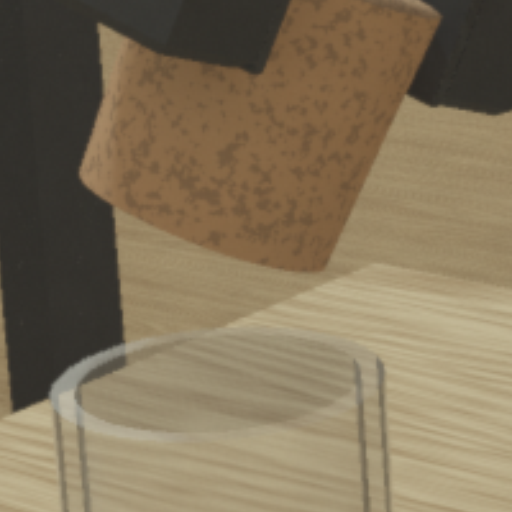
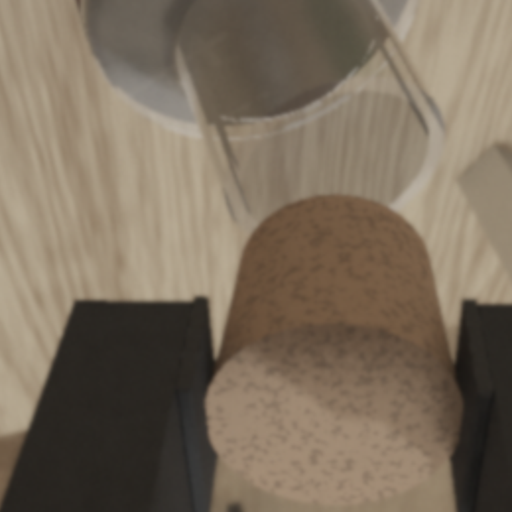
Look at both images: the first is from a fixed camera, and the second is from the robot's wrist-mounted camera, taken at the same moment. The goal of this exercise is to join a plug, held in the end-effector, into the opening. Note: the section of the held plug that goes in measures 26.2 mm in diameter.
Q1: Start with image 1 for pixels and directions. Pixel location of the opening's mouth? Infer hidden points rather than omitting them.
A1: (217, 381)

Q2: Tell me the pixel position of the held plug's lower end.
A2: (203, 218)

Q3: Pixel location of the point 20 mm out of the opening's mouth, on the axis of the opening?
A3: (201, 173)

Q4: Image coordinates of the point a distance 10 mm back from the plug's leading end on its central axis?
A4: (241, 120)

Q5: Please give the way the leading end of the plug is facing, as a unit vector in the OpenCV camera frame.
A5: [-0.36, 0.93, 0.11]

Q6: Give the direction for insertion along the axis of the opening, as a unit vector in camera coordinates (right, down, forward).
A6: [0.07, 0.98, 0.20]

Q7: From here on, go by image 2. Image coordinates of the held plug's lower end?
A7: (335, 276)

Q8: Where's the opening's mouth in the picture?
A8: (336, 169)

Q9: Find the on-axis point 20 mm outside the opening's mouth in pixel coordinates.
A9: (389, 284)

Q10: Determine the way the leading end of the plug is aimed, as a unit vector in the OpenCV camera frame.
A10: [0.02, -0.63, 0.77]

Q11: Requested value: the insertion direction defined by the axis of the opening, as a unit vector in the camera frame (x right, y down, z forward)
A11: [-0.31, -0.79, 0.53]

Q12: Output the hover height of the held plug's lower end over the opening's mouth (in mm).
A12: 13.9

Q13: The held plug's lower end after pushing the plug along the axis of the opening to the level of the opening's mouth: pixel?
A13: (302, 199)

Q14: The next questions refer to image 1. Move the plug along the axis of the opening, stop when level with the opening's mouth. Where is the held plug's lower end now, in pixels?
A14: (214, 358)

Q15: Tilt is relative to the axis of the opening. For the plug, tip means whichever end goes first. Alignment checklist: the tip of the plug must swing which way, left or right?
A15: right

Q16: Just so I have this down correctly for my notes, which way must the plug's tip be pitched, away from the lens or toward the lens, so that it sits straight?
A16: Away

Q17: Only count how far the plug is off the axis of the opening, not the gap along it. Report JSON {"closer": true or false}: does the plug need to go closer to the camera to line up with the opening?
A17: {"closer": true}

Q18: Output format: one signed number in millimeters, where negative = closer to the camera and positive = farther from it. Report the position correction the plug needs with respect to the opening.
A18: -6.5

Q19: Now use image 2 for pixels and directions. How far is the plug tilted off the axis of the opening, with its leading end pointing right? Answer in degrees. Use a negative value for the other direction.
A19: 13

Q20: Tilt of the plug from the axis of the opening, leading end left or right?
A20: right
